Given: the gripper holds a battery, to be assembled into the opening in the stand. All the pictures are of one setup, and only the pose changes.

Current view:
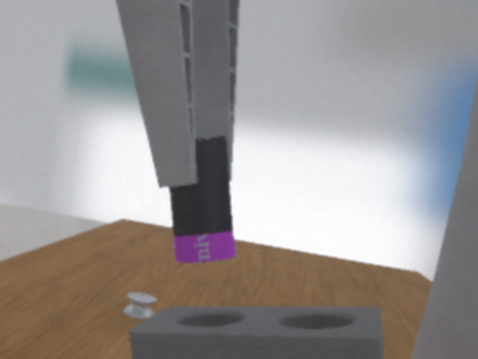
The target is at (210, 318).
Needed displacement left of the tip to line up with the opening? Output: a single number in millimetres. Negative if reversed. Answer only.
0.0

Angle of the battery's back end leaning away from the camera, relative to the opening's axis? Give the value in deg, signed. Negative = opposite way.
0.0

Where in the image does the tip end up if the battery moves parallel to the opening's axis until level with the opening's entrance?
(210, 318)

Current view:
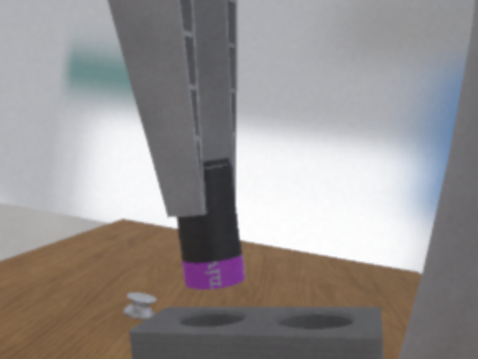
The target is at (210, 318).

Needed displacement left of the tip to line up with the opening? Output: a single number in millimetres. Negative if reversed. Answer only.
3.2

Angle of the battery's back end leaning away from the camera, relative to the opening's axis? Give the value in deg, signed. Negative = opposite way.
-4.6

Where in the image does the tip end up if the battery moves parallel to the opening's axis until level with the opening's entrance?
(217, 316)

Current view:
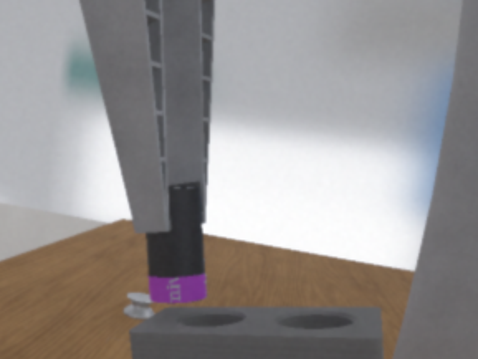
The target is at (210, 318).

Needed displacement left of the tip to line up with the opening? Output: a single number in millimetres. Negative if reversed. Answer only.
-13.6

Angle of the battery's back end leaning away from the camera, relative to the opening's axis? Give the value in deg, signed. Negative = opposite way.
0.8

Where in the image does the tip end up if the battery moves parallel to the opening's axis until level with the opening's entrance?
(179, 316)

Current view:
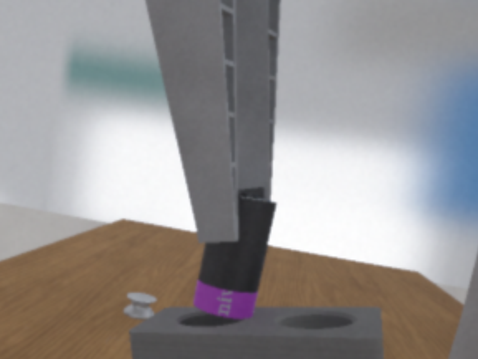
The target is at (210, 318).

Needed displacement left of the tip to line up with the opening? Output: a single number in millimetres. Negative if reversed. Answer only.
5.4

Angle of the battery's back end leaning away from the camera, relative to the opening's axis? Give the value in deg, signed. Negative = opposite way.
-2.1

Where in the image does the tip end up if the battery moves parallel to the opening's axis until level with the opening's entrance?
(223, 317)
